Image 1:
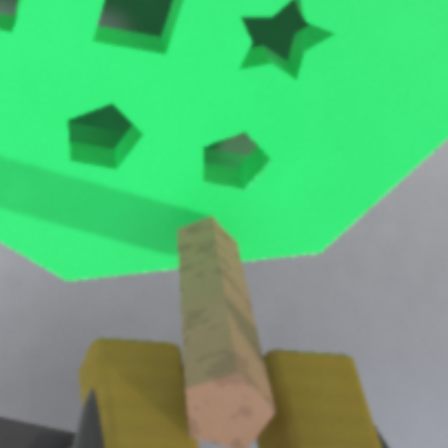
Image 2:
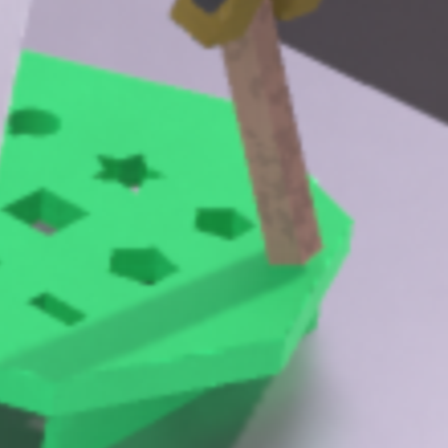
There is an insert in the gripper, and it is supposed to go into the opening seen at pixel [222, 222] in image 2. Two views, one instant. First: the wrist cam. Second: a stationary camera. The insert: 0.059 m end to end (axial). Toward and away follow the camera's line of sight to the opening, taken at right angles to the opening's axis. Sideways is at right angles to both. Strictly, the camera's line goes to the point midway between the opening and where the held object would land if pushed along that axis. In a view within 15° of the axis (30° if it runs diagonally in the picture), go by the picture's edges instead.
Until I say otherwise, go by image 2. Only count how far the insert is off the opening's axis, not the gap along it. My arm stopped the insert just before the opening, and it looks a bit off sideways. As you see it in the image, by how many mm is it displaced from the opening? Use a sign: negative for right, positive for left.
-12 mm
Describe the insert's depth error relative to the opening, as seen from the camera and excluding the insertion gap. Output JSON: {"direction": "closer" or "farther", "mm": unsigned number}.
{"direction": "closer", "mm": 9}
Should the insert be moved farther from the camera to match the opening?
Yes
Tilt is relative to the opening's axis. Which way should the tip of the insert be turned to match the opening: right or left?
Left
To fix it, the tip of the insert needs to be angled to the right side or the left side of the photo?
It needs to be angled to the left side.
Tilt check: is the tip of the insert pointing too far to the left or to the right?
right
